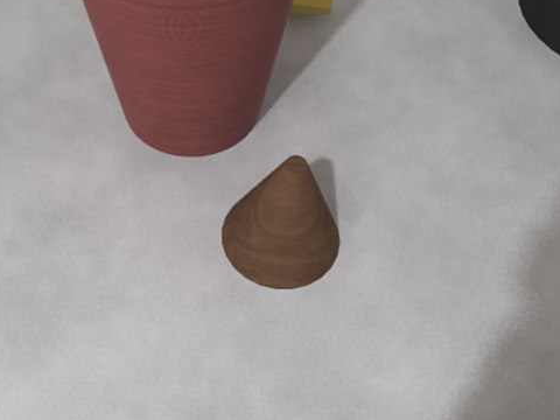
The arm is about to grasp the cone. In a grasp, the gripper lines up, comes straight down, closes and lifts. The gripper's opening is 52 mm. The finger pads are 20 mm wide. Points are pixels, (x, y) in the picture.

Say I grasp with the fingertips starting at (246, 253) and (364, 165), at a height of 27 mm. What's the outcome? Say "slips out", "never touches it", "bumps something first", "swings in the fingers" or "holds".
holds
